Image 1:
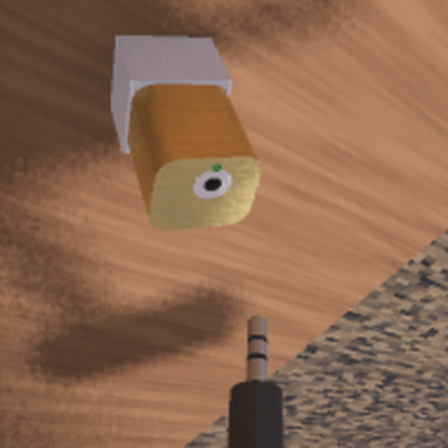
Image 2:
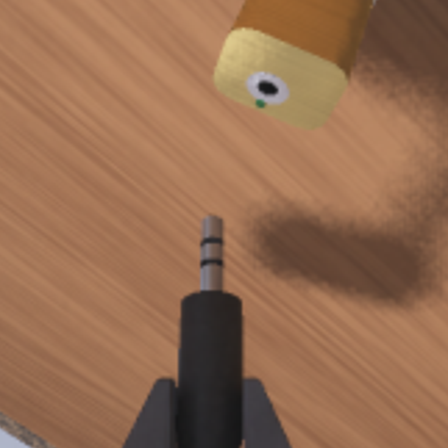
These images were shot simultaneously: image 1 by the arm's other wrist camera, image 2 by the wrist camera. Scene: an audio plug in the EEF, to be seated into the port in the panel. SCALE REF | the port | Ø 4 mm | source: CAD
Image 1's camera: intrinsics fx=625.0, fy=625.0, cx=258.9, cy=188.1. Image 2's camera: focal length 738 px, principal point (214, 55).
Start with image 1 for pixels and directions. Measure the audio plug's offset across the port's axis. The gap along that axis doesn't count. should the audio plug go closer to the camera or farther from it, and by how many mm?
closer to the camera, 3.1 mm
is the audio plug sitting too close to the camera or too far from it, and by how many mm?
too far from the camera, 3.1 mm
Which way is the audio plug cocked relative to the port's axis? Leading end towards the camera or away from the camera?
away
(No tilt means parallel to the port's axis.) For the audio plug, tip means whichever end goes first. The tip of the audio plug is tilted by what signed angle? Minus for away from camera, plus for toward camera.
-4°
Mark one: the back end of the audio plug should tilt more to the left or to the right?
right
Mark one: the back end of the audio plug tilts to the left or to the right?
left
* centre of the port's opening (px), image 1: (212, 184)
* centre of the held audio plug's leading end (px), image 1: (257, 319)
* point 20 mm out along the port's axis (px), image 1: (241, 256)
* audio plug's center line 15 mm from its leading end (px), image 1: (256, 398)
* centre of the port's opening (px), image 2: (267, 88)
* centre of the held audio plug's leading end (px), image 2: (213, 218)
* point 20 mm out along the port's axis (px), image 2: (233, 170)
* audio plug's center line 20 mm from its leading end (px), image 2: (211, 346)
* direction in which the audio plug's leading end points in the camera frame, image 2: [0.01, -0.72, 0.70]
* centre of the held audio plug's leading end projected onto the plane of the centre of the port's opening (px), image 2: (271, 77)
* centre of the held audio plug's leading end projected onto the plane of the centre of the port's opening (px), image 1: (210, 195)
